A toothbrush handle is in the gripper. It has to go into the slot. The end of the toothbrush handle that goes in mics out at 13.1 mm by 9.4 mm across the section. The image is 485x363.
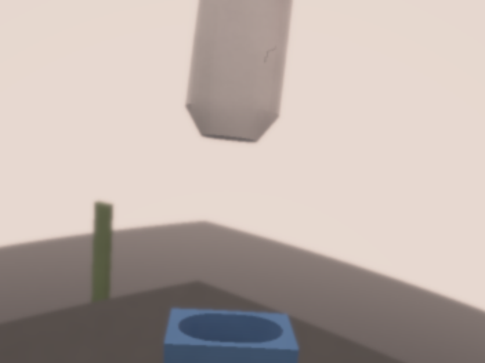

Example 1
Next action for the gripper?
Swing the toothbrush handle's tail end 3 degrees to the left and 9 degrees nearer to the camera, pivoting on its leading end. Move the toothbrush handle 1.8 mm to the right and 2.4 mm nearer to the camera. Then slide it straight in.

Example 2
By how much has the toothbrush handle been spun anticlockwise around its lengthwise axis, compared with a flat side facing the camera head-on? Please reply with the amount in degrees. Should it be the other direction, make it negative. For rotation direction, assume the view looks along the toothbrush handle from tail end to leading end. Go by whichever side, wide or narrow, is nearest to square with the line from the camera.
1
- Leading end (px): (229, 138)
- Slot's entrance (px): (230, 327)
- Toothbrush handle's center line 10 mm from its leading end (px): (237, 70)
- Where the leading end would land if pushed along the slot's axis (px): (218, 321)
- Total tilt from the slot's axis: 10 degrees
